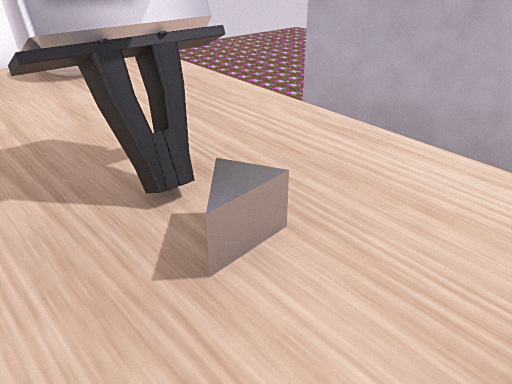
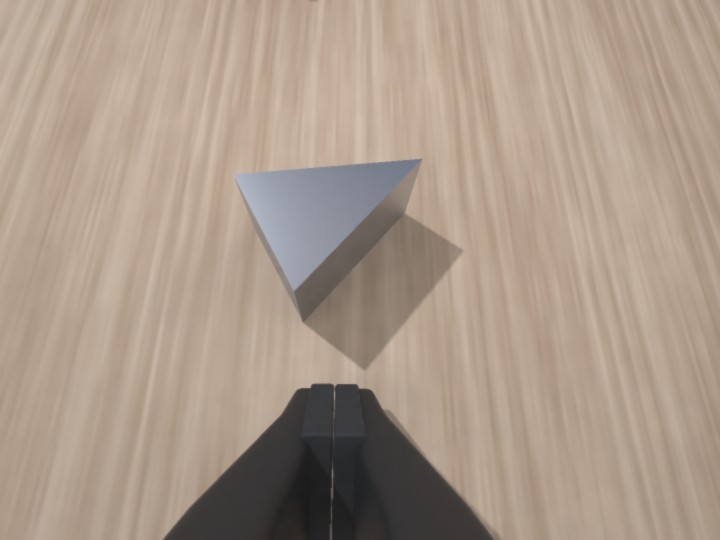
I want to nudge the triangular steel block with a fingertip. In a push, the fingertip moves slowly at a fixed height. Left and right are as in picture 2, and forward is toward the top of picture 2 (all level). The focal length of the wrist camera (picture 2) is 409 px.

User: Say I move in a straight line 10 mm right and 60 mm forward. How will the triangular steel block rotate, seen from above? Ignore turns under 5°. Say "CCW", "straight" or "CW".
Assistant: CCW

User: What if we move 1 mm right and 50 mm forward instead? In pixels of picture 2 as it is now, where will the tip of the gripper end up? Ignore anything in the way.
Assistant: (341, 264)

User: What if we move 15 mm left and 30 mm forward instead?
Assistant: (288, 322)
